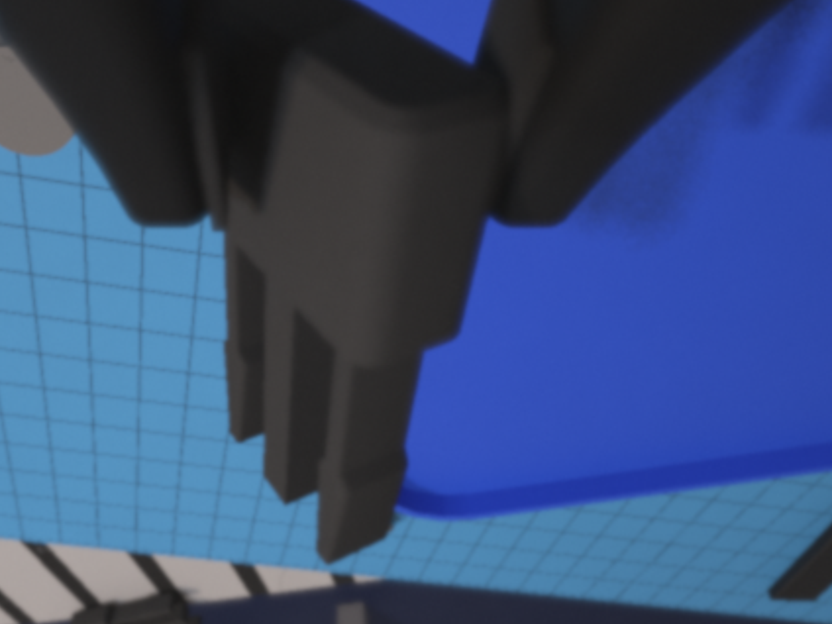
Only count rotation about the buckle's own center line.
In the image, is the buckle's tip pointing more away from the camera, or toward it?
away
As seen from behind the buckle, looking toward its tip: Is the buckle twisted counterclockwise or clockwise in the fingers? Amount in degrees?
30° counterclockwise
